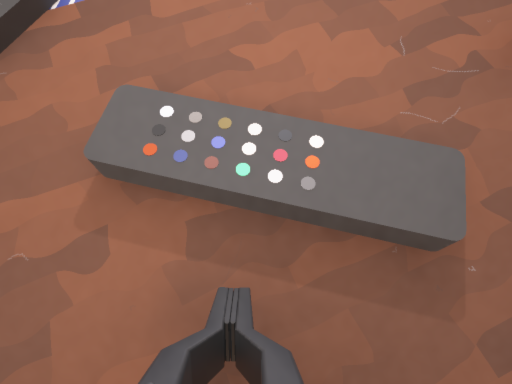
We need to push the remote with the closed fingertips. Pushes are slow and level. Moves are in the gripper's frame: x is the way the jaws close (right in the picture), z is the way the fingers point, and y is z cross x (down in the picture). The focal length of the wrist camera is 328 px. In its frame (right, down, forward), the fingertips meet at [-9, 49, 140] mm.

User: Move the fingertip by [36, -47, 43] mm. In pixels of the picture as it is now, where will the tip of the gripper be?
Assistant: [309, 173]

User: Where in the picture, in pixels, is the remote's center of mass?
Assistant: [271, 163]

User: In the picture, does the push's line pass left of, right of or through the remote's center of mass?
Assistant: Right of it

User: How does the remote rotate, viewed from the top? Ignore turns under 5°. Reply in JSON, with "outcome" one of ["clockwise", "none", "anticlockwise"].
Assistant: {"outcome": "anticlockwise"}
